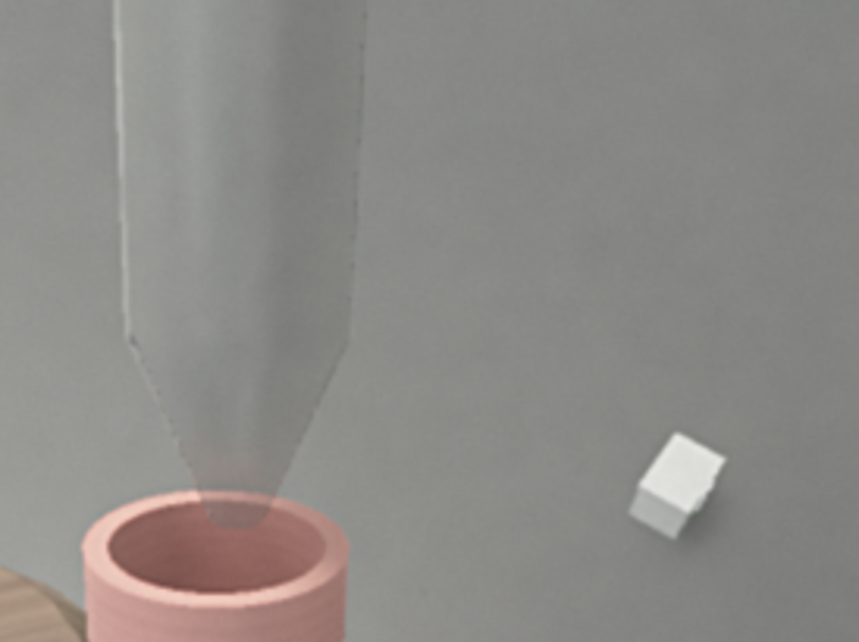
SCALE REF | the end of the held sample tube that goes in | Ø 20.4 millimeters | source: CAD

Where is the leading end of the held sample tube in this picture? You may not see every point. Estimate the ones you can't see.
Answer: x=237, y=518
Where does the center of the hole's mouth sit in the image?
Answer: x=216, y=544
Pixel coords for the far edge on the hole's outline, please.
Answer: x=217, y=499
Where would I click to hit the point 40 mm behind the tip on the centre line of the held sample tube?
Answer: x=240, y=69
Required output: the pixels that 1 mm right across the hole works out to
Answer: 10.2
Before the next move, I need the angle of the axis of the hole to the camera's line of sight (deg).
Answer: 64.5 degrees
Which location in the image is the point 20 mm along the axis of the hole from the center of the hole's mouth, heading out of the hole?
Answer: x=216, y=342
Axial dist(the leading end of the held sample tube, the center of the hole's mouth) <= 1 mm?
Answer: no
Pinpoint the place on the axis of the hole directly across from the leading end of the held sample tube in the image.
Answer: x=216, y=519
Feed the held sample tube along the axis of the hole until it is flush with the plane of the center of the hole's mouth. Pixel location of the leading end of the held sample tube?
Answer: x=236, y=543
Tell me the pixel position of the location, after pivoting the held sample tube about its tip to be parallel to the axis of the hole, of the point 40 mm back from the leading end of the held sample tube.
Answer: x=240, y=69
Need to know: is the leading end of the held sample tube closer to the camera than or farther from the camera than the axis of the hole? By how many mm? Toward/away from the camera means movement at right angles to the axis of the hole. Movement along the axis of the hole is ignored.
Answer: farther, 0.2 mm
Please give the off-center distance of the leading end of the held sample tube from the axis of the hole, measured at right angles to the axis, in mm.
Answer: 2.0 mm
